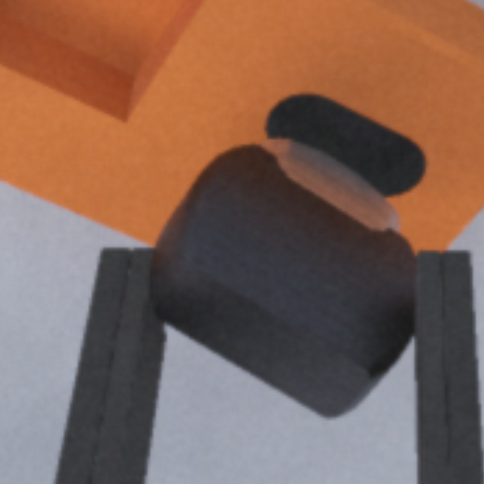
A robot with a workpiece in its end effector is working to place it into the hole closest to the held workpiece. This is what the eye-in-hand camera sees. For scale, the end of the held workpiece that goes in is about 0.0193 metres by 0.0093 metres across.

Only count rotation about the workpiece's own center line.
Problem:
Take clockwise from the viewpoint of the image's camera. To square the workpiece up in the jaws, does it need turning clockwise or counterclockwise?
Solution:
Counterclockwise
